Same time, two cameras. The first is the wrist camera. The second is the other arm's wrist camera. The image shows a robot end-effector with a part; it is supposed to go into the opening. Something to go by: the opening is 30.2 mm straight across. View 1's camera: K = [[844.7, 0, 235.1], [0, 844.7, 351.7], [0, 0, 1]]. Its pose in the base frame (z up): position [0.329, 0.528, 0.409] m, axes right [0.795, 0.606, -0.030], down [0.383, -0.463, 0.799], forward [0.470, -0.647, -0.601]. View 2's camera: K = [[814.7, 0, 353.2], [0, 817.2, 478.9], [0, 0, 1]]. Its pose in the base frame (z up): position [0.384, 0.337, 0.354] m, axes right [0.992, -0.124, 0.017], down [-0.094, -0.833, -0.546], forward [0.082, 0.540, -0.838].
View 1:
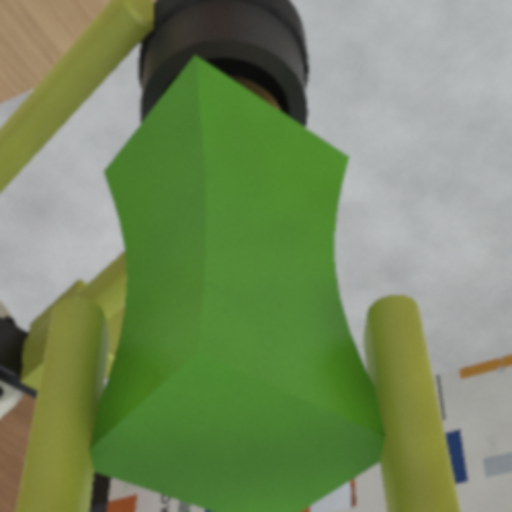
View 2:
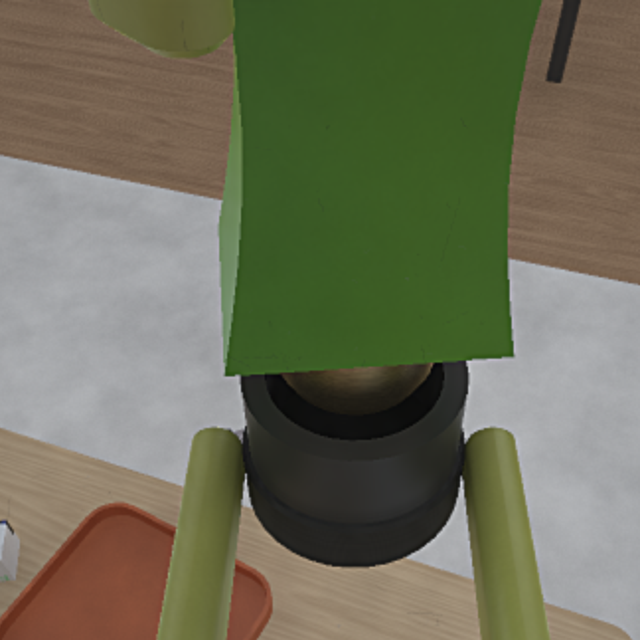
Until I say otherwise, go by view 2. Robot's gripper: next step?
It's lined up and straight, so guide it straight in.
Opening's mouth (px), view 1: (224, 117)
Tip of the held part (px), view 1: (224, 119)
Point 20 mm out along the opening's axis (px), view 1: (224, 171)
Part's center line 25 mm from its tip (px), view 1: (227, 190)
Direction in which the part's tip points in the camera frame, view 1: [-0.04, -0.77, 0.64]
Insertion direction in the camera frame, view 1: [-0.01, -0.76, 0.65]
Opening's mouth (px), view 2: (354, 371)
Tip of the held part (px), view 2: (353, 364)
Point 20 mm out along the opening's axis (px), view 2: (355, 275)
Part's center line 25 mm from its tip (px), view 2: (358, 237)
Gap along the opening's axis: 1.5 mm
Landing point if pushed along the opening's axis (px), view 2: (353, 370)
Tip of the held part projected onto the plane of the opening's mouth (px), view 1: (224, 115)

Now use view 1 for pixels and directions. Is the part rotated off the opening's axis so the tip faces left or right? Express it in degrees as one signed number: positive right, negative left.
-1

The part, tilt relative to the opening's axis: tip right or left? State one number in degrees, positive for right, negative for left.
-1
